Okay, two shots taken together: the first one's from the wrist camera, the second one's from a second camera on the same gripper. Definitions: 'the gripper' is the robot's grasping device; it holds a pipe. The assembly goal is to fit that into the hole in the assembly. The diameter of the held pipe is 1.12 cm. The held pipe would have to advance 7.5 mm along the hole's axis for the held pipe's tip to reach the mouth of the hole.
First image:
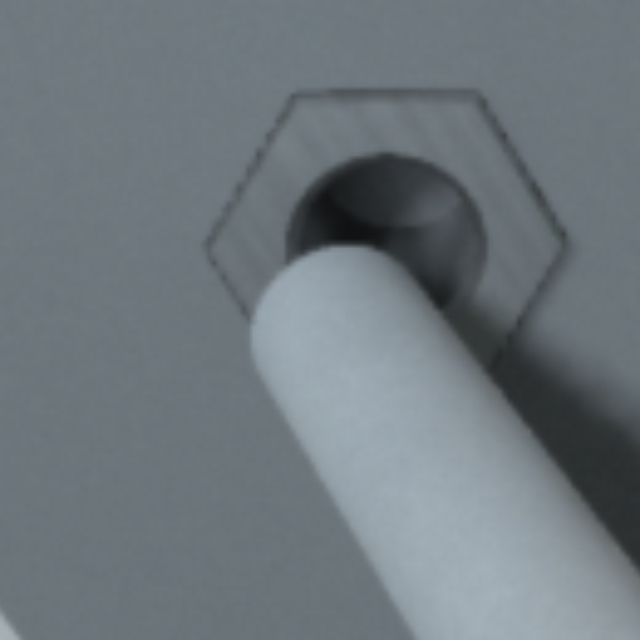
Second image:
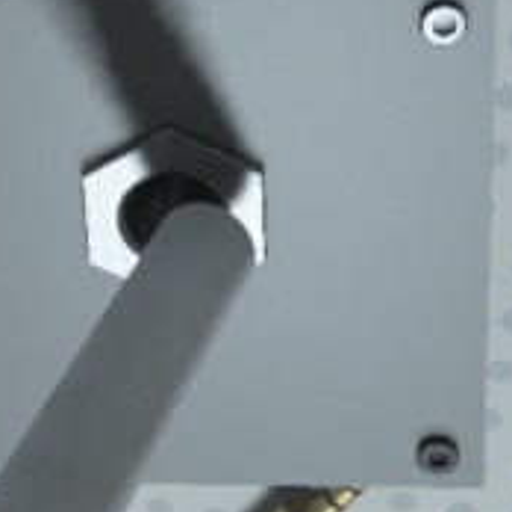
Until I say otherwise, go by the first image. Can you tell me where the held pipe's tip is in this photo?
(339, 330)

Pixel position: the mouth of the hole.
(386, 249)

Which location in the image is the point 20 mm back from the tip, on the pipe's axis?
(417, 446)

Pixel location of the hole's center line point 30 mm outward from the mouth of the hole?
(365, 425)

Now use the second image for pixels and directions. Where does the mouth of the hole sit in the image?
(173, 220)

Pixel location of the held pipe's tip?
(205, 250)

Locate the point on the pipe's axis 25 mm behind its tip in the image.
(141, 359)

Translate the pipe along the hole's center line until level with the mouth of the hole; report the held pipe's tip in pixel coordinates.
(206, 212)

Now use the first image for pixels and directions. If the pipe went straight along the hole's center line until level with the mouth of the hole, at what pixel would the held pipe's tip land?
(345, 289)

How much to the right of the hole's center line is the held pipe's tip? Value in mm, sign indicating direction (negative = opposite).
-2

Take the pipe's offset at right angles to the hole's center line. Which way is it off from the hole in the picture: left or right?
Left

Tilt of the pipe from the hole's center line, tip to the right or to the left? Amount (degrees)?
Left, 16 degrees

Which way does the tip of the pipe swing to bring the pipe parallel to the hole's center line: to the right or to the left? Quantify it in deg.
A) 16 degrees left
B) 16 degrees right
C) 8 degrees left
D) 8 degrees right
B

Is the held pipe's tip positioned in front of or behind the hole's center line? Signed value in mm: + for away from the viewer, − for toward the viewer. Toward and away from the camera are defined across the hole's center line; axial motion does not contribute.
3

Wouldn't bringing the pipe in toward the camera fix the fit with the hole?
Yes

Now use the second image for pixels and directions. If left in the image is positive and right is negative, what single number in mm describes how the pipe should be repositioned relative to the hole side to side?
+4 mm
